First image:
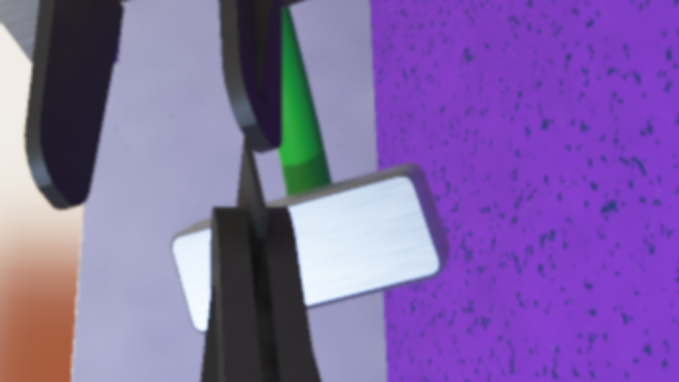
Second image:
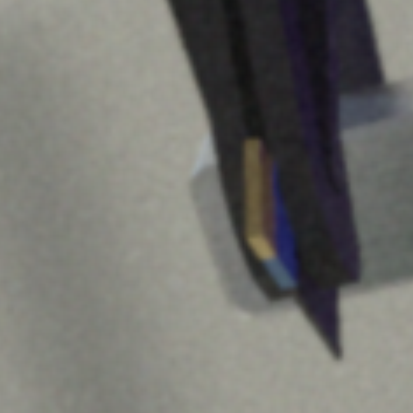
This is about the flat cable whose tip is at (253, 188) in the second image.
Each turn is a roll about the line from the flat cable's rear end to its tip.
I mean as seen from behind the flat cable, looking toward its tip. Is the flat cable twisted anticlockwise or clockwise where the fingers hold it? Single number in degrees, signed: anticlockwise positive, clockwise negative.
7

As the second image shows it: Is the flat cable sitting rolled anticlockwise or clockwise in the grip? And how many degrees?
clockwise, 7°

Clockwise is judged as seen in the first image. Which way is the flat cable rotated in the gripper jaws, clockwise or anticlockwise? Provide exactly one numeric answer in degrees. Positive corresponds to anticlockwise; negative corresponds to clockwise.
7

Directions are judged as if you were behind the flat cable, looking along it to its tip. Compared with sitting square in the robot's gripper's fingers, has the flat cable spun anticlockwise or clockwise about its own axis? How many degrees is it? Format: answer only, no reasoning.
anticlockwise, 7°
